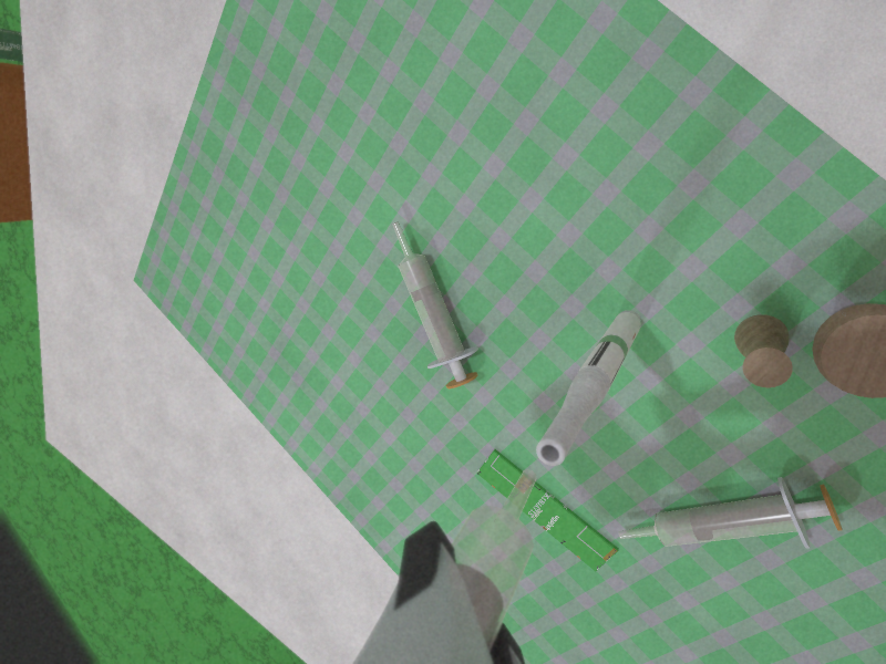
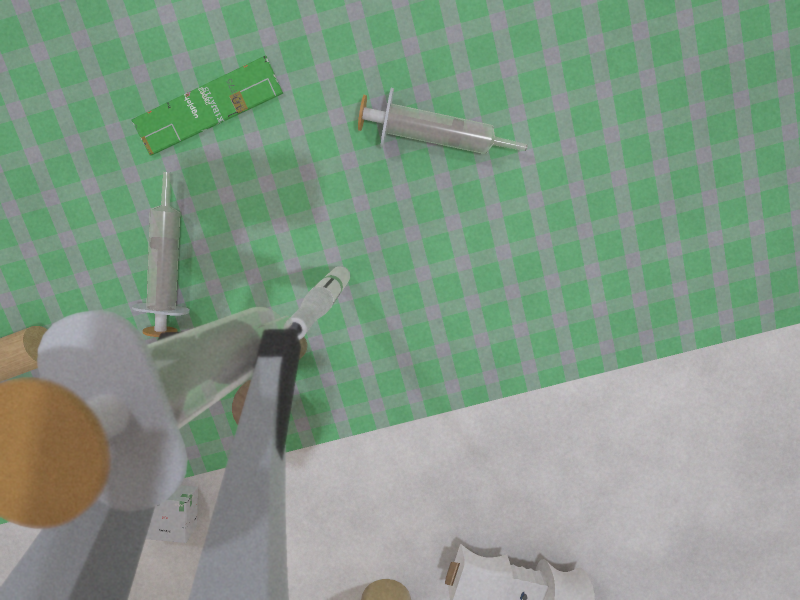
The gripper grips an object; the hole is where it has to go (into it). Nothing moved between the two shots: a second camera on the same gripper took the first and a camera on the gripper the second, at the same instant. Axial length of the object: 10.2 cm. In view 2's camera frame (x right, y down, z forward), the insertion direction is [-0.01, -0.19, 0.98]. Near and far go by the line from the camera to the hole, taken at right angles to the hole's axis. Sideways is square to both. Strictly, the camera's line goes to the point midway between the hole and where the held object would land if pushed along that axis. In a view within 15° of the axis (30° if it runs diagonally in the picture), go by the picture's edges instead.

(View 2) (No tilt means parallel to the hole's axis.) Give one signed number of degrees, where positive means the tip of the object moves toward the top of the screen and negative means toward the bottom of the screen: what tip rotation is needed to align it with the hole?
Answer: 4
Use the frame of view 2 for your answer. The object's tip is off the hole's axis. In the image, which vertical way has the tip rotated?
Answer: Down
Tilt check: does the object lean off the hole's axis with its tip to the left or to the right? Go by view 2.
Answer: Right
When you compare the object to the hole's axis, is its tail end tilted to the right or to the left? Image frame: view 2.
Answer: Left
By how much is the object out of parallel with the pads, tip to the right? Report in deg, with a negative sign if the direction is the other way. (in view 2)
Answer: 5
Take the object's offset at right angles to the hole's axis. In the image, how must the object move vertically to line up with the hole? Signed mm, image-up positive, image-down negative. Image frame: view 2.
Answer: -5 mm
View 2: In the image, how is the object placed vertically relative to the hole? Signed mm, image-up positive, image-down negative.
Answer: +5 mm
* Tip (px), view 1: (529, 475)
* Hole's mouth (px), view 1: (550, 453)
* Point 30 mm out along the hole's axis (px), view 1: (513, 514)
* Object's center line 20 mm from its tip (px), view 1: (504, 525)
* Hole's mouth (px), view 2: (294, 329)
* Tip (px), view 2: (286, 321)
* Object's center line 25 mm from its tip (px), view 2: (258, 336)
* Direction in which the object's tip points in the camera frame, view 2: [0.09, -0.13, 0.99]
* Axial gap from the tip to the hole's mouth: 8 mm
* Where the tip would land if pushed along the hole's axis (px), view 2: (291, 316)
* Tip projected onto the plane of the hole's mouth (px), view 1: (538, 461)
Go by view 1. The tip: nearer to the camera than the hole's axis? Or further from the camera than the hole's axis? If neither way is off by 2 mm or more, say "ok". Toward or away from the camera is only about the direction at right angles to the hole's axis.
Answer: Further
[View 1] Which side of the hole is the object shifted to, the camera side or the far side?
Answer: The far side, 5 mm.
